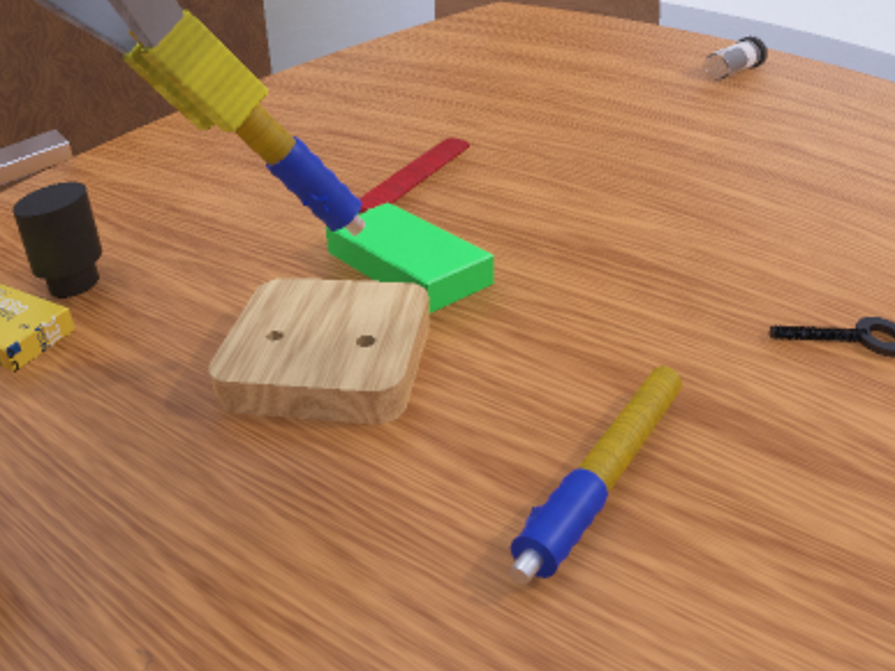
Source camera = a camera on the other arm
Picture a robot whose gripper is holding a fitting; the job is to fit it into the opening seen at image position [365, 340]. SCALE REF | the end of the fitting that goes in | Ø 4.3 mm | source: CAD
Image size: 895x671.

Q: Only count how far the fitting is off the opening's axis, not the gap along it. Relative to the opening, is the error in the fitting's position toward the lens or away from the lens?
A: Away from the lens

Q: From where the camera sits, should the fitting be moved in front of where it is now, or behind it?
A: in front

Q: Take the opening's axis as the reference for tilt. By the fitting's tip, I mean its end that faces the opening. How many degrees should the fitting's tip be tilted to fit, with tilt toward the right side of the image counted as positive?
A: -34°

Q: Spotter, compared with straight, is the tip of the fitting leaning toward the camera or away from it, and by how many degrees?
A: Away from the camera, 8°

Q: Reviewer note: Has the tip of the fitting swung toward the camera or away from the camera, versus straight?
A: The tip has swung 8° away from the camera.

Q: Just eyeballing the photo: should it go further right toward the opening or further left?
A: It should go further left.

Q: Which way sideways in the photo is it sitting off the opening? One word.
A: right
